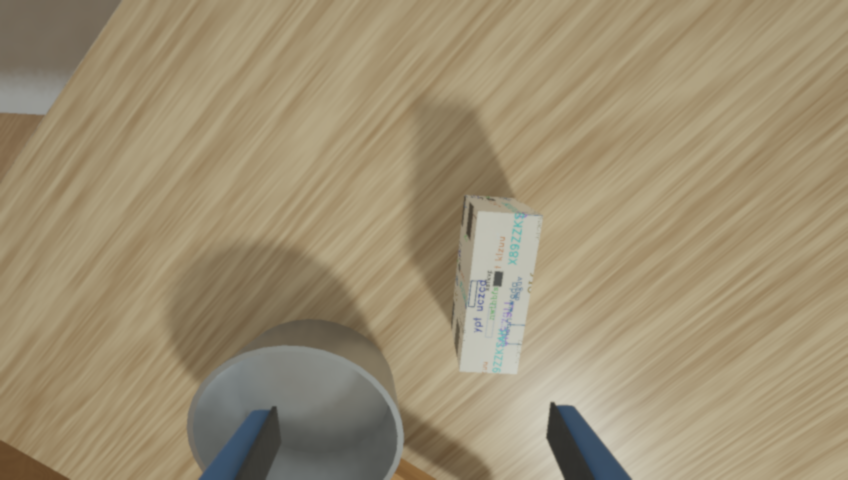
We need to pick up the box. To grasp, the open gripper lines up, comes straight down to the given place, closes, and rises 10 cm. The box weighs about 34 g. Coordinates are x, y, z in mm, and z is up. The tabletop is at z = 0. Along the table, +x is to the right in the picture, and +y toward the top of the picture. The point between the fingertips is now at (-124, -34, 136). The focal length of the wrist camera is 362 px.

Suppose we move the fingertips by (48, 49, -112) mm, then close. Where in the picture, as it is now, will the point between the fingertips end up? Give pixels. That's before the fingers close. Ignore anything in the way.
(502, 186)

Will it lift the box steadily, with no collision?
No

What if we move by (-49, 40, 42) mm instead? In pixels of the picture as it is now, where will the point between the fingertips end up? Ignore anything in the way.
(26, 421)

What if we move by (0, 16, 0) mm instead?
(414, 372)
